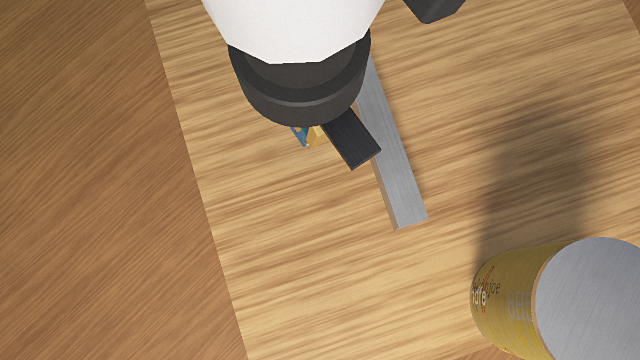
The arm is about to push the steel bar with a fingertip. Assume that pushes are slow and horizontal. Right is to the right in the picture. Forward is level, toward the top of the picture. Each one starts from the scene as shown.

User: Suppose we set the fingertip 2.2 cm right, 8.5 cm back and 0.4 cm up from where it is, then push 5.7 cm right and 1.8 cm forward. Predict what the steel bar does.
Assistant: It slides, and turns counterclockwise by about 15° (seen from above).

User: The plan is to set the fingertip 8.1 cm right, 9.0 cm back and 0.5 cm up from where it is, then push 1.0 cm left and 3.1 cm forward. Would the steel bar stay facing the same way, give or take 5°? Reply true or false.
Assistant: true

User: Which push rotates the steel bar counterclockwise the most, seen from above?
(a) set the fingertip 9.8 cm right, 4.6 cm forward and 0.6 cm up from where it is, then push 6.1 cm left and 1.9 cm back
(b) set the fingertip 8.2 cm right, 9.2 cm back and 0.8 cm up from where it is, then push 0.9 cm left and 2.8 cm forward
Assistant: (a)

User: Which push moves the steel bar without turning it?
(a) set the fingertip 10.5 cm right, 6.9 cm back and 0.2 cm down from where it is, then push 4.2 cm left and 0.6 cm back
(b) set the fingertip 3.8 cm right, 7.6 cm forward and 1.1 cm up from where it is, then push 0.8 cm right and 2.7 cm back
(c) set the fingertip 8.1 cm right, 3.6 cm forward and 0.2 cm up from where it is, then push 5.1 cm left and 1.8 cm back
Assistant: (b)
